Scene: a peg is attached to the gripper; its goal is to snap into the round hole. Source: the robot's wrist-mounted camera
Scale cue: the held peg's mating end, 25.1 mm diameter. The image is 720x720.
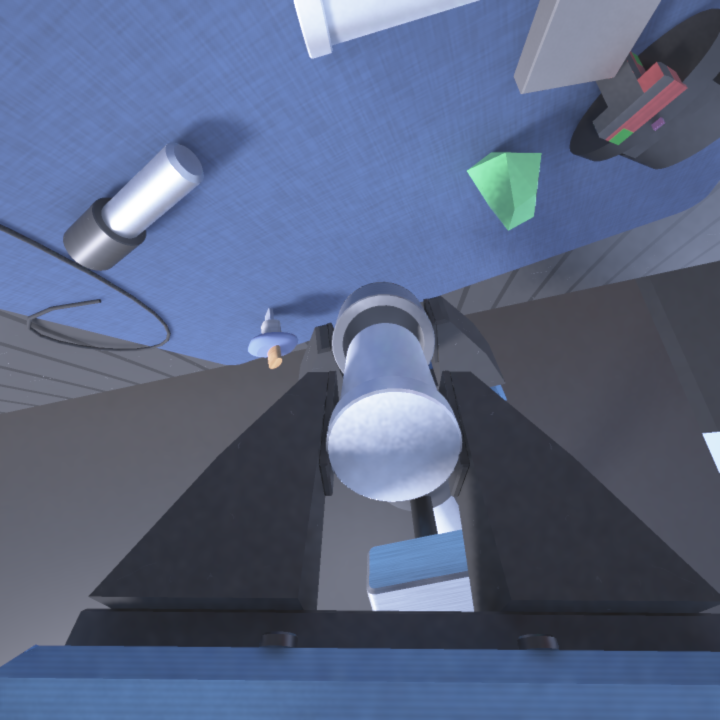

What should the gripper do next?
It's lined up and straight, so slide it straight in.
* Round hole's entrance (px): [383, 345]
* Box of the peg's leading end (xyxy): [353, 327, 416, 385]
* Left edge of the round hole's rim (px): [342, 349]
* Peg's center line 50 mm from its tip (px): [393, 447]
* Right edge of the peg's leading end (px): [416, 354]
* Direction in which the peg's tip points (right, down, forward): [0.01, -0.39, 0.92]
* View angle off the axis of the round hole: 20.3 degrees
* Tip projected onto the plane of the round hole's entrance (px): [383, 345]
